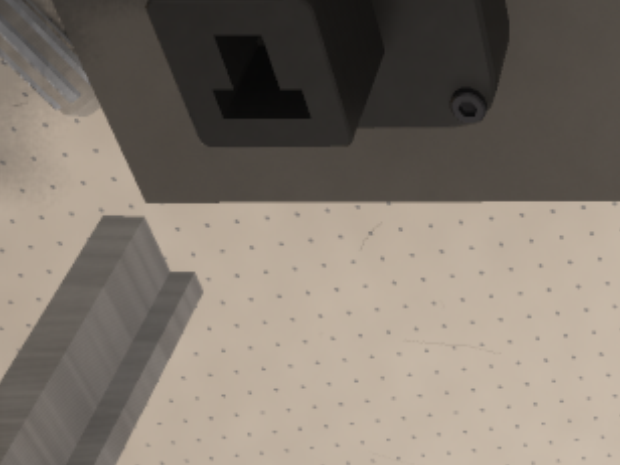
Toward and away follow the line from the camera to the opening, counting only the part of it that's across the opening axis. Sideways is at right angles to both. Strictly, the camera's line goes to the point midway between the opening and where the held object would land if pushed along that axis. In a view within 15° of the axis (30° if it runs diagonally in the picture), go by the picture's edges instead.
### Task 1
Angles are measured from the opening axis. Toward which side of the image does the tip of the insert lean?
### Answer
Right

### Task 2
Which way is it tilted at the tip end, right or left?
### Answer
right

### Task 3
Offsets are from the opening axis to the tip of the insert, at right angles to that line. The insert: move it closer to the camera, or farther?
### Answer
Closer

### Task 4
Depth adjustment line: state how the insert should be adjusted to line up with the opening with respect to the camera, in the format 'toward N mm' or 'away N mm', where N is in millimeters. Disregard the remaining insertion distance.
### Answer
toward 2.5 mm

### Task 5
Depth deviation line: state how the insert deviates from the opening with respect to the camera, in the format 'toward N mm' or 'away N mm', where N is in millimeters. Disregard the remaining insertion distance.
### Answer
away 2.5 mm

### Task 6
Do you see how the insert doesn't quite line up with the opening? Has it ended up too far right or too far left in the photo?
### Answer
It's ended up too far left.

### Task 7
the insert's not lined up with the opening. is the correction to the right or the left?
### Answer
to the right

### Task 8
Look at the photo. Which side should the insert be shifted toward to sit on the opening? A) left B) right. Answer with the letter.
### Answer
B

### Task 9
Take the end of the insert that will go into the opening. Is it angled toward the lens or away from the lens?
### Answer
Toward the lens

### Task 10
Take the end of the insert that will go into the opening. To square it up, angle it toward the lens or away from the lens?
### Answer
Away from the lens
